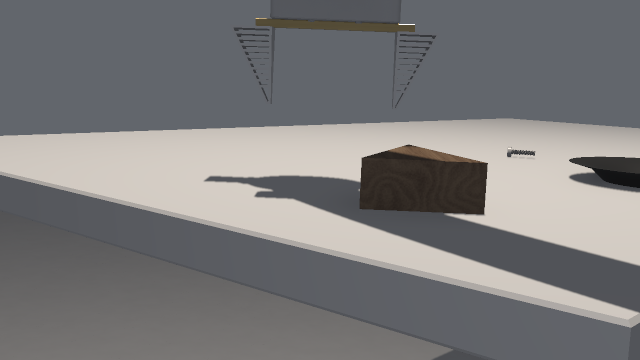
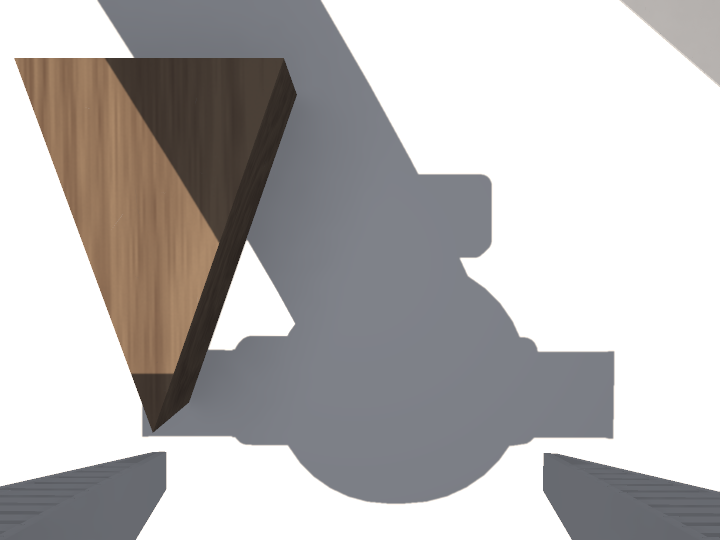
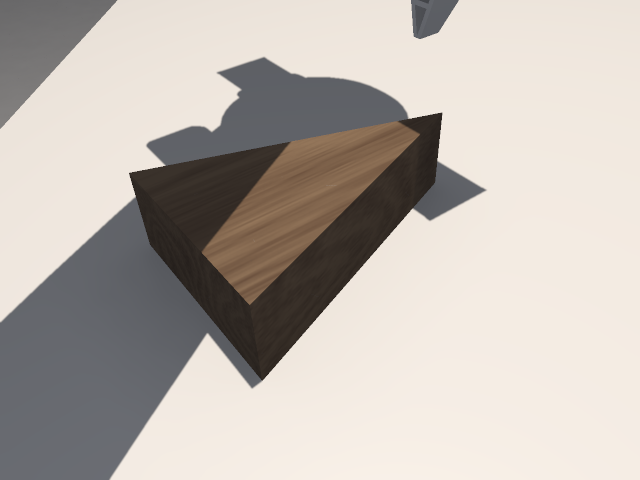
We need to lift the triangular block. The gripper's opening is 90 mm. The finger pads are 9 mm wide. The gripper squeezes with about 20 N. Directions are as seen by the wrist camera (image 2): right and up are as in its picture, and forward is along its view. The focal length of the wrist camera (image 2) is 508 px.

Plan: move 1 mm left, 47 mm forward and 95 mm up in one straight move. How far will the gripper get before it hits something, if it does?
About 57 mm

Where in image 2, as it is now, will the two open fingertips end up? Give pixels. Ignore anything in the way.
(217, 126) and (489, 129)

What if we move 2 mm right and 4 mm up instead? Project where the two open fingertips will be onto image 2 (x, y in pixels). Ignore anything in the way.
(172, 452) and (549, 453)

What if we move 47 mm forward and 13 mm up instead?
(220, 374) and (491, 375)
